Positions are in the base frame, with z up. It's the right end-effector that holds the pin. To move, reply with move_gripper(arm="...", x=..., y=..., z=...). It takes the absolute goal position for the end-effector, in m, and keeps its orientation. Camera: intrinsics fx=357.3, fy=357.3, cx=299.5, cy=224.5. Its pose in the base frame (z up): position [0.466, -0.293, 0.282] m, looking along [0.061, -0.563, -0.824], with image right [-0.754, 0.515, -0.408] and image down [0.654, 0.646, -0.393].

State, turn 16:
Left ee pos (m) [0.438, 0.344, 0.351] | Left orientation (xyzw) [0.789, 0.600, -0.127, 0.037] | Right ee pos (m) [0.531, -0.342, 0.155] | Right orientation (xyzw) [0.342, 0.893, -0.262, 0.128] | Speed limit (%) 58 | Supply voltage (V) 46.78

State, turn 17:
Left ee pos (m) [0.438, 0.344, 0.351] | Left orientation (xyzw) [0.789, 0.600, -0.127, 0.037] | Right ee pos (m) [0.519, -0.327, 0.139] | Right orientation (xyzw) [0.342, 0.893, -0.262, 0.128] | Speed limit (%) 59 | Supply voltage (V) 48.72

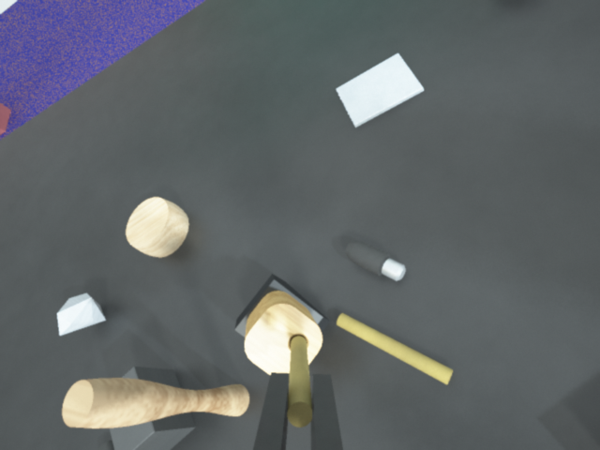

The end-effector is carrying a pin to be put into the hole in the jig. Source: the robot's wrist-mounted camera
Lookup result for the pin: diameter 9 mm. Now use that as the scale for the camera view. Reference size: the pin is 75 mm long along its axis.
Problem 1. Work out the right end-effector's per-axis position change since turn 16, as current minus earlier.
[-0.012, 0.015, -0.016]
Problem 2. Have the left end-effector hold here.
move_gripper(arm="left", x=0.438, y=0.344, z=0.351)
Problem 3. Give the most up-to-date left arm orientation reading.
[0.789, 0.600, -0.127, 0.037]
